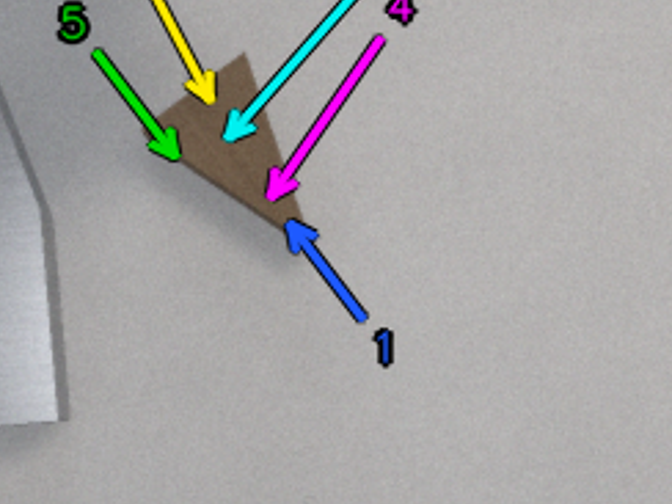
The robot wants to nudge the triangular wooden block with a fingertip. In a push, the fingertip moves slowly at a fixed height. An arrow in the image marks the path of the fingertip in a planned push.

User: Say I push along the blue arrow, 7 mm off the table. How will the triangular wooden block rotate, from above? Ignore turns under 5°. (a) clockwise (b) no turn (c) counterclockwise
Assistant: b
